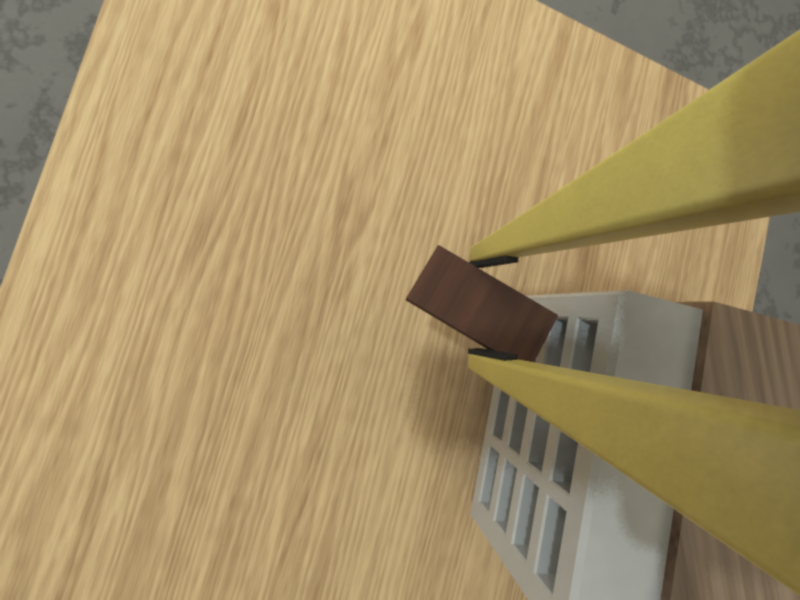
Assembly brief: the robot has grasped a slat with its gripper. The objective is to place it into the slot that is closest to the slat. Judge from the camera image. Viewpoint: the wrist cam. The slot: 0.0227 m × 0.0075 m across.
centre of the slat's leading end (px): [540, 342]
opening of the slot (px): [553, 350]
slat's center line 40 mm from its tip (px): [436, 281]
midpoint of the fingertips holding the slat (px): [474, 307]
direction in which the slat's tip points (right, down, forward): [0.86, 0.51, -0.03]
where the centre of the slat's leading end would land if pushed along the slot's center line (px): [558, 346]
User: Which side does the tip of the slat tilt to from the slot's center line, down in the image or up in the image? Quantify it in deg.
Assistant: down, 19 deg
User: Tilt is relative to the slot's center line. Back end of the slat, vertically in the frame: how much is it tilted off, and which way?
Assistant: 19°, up
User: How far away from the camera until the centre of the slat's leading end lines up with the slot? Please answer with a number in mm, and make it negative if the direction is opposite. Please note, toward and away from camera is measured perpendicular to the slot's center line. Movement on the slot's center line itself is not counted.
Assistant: 1.9
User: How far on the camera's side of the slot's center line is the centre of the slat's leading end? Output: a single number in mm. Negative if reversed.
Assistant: 1.9
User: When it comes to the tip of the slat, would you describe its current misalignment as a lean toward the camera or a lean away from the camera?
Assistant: Toward
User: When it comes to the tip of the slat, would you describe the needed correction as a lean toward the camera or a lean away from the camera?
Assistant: Away
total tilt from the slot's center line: 23 deg
